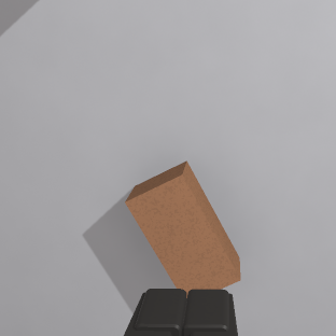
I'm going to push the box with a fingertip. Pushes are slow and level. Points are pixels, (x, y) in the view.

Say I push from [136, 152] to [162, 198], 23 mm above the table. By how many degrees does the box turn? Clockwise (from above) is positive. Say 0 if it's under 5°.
0
